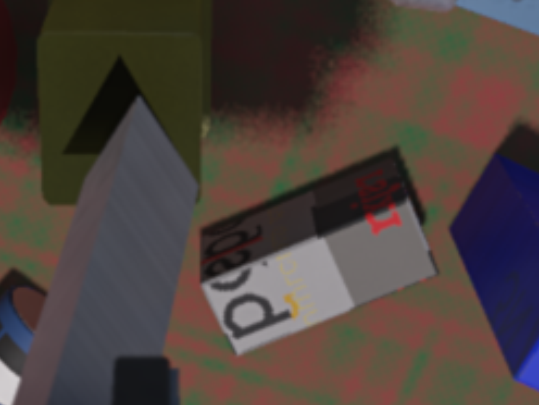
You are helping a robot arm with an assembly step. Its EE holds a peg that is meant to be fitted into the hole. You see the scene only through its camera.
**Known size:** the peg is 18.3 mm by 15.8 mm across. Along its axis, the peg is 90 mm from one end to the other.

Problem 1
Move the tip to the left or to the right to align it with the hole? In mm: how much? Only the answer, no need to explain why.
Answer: Left, 4.1 mm
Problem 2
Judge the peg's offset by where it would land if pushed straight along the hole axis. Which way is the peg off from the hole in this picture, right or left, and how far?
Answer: Right, 4.1 mm
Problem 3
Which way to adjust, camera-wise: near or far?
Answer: Far.
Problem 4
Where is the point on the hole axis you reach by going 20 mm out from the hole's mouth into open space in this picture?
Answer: (114, 161)
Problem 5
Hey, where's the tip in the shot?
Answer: (141, 151)
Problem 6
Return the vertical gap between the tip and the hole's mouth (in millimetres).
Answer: 16.2 mm
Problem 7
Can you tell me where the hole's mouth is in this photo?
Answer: (120, 122)
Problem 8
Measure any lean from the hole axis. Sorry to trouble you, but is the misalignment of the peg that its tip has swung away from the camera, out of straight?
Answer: No
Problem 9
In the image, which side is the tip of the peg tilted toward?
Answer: Right
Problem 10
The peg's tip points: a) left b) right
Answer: b
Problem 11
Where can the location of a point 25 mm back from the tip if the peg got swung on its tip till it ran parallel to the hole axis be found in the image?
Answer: (135, 207)
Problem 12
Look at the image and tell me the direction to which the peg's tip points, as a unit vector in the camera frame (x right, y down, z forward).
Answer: [0.14, -0.60, 0.78]
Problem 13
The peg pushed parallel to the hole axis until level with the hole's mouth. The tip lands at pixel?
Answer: (144, 120)
